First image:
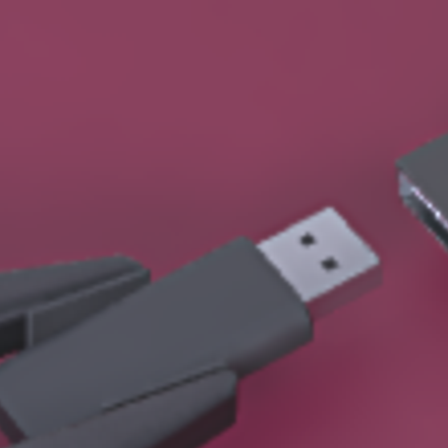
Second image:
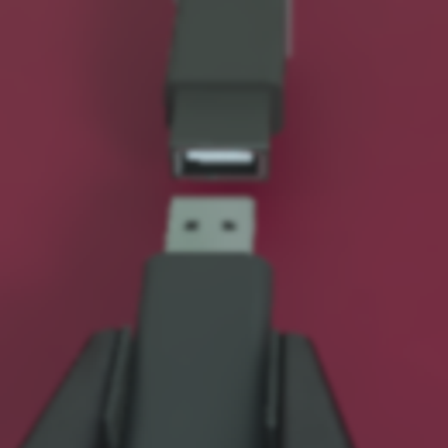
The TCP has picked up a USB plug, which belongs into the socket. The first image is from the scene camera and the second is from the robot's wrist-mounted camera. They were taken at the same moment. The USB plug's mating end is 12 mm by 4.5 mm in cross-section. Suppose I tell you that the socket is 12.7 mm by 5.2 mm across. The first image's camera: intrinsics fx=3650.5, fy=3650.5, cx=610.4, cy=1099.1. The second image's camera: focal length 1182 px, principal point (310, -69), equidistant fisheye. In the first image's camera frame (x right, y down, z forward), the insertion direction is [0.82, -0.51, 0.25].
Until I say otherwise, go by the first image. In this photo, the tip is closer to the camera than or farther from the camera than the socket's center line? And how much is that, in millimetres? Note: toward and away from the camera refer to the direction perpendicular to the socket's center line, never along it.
Closer, 0.8 mm
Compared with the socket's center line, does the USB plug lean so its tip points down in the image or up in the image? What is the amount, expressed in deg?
0°
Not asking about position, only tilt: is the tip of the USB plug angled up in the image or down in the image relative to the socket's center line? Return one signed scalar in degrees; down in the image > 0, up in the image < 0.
0
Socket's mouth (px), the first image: (428, 214)
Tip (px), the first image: (358, 244)
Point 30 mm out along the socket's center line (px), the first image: (231, 319)
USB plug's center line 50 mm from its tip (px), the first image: (22, 423)
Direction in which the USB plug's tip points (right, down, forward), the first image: [0.82, -0.51, 0.25]
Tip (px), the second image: (213, 208)
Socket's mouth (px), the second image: (219, 164)
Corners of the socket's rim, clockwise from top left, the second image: (176, 151), (260, 152), (261, 177), (178, 175)
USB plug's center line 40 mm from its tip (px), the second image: (195, 437)
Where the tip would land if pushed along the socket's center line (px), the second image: (218, 158)
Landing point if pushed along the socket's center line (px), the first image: (426, 208)
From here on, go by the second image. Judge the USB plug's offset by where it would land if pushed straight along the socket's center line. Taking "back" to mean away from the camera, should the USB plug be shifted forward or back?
back
